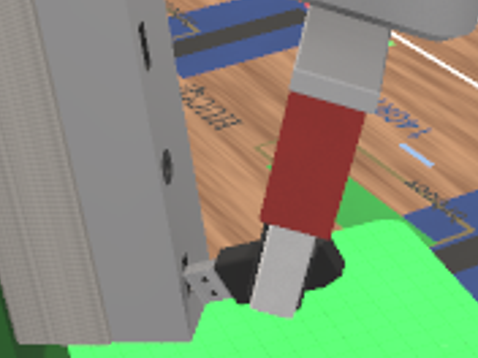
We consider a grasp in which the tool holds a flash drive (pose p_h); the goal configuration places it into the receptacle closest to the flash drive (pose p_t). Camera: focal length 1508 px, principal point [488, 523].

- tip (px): [194, 285]
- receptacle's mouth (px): [187, 275]
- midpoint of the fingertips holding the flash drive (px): [278, 279]
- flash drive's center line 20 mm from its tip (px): [252, 272]
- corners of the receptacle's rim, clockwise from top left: [185, 251], [192, 288], [188, 297], [181, 260]
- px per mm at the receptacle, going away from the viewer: 0.9
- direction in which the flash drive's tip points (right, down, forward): [-0.92, 0.12, 0.38]
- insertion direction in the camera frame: [-1.00, -0.01, 0.07]
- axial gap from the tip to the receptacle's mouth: 2.3 mm
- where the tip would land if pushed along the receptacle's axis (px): [187, 285]
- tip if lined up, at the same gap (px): [194, 275]
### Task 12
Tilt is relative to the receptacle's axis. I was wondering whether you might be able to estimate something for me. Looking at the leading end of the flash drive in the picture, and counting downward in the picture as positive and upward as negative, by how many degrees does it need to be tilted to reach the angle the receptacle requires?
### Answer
-11°
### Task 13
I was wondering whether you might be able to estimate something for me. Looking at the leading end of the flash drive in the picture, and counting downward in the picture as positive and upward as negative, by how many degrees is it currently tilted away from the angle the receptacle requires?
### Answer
+11°
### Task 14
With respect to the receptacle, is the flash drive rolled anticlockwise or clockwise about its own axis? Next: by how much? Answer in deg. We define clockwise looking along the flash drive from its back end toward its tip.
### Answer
Can't tell exactly from this view: probably between 11° clockwise and 20° anticlockwise. A closer look or another angle would help.
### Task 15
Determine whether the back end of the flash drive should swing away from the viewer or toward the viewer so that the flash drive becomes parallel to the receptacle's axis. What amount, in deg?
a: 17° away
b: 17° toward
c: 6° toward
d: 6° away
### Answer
a
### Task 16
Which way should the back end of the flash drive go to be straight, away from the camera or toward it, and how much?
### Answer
Away from the camera, 17 degrees.
